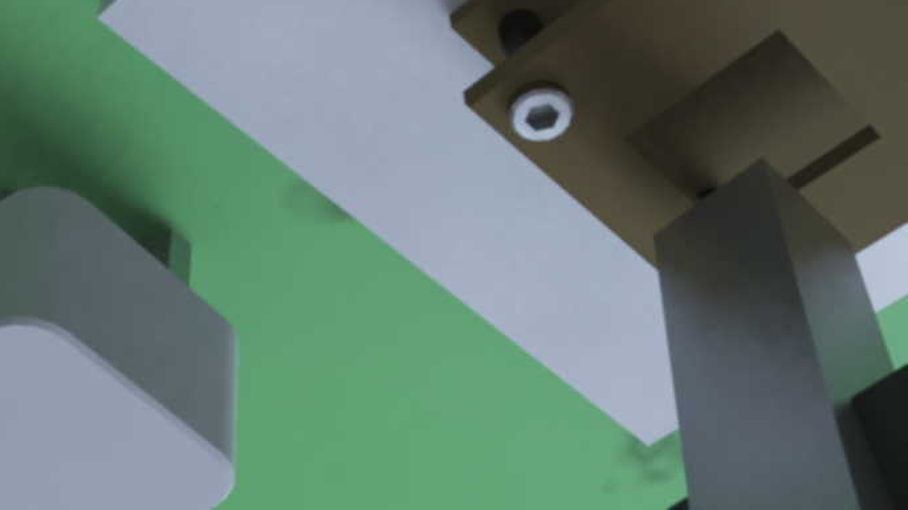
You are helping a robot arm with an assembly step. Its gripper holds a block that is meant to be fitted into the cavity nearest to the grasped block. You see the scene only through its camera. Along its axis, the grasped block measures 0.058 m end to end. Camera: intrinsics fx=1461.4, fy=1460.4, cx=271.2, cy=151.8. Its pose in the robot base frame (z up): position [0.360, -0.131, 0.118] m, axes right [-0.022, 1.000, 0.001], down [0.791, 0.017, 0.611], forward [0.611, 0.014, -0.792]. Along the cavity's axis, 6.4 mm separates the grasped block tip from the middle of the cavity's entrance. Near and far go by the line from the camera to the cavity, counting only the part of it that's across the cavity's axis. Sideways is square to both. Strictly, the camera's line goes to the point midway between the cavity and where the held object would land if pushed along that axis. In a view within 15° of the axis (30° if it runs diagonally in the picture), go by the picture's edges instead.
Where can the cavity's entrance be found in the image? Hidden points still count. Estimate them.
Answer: (752, 137)

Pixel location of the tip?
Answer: (750, 235)

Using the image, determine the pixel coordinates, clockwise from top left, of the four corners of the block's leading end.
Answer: (662, 231), (760, 161), (840, 239), (740, 305)

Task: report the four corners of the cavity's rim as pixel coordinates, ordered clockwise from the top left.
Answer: (623, 138), (778, 29), (881, 136), (728, 235)

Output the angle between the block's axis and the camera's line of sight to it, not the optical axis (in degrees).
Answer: 34 degrees

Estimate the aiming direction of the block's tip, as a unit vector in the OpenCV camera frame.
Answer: [0.15, -0.49, 0.86]

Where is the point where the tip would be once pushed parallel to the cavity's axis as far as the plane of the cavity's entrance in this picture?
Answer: (735, 197)

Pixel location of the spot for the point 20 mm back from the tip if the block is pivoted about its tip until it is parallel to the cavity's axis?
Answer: (804, 372)

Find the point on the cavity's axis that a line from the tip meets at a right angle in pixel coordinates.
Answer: (768, 174)

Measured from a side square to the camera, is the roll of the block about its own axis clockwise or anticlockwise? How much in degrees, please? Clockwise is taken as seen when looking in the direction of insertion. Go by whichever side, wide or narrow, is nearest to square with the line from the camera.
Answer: Anticlockwise, 28 degrees

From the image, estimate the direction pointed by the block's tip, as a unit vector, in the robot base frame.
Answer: [0.13, 0.15, -0.98]

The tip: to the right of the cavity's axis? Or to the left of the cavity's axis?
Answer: Left

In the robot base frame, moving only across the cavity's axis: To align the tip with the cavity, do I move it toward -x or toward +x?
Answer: -x

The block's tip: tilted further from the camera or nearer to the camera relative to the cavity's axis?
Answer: Further

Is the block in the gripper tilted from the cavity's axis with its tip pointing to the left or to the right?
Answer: Right

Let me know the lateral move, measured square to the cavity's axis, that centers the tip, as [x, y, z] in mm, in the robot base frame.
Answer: [-8.3, 0.0, 0.0]

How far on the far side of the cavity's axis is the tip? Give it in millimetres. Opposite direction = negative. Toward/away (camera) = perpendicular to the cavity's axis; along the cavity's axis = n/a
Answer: 7.3

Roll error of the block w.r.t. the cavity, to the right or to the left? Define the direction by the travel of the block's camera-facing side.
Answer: Left

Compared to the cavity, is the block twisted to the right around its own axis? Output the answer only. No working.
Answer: No
